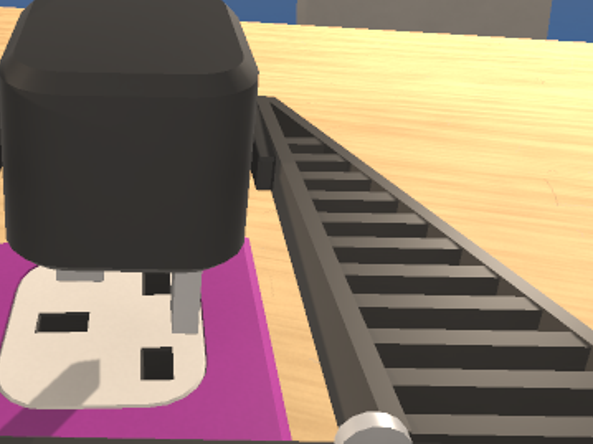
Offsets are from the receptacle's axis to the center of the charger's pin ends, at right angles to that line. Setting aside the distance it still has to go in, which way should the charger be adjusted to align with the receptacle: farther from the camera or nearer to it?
Farther

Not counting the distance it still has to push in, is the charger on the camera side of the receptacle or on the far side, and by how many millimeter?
On the camera side, 3.5 mm.

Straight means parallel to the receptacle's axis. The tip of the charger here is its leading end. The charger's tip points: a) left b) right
a

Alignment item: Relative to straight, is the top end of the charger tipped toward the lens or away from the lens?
The top end is tipped 2° toward the lens.

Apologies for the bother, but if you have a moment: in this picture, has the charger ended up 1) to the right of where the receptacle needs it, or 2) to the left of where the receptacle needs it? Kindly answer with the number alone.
1

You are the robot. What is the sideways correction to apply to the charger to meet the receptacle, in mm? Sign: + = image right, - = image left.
-4.1 mm
